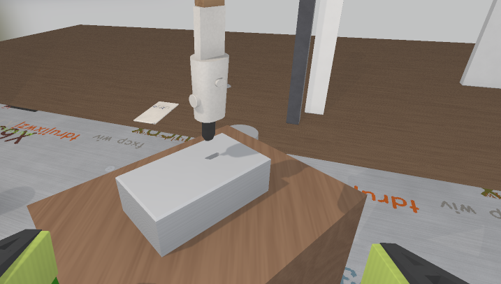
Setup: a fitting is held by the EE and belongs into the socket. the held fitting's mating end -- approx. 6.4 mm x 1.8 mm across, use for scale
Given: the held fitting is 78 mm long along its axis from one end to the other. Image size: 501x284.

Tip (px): [209, 139]
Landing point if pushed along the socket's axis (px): [210, 157]
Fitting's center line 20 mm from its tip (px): [209, 92]
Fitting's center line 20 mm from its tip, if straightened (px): [207, 91]
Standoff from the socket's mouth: 8.2 mm
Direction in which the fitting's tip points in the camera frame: [-0.02, 0.84, 0.55]

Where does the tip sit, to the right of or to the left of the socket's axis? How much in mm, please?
1.1 mm left

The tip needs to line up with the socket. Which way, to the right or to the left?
Right

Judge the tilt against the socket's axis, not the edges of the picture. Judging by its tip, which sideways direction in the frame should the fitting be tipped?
Right

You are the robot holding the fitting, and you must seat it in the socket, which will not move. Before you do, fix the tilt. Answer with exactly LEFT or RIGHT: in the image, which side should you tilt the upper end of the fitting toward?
LEFT
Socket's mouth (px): [213, 156]

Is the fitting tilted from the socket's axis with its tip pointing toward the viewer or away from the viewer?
Away

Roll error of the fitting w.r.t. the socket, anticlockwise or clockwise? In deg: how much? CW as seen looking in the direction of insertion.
Hard to tell from this view: probably between 17° clockwise and 11° anticlockwise. I'd look again from closer, or from another side.
